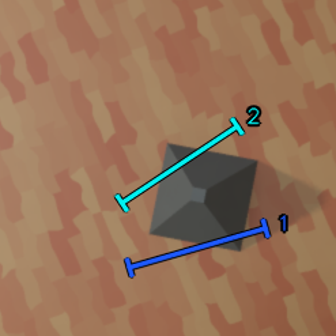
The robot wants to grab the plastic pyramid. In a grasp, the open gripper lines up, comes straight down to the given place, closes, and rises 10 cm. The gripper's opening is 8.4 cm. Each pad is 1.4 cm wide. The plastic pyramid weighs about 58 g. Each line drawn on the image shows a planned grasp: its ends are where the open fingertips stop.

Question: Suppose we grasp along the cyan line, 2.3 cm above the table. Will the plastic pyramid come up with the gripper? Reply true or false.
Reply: false
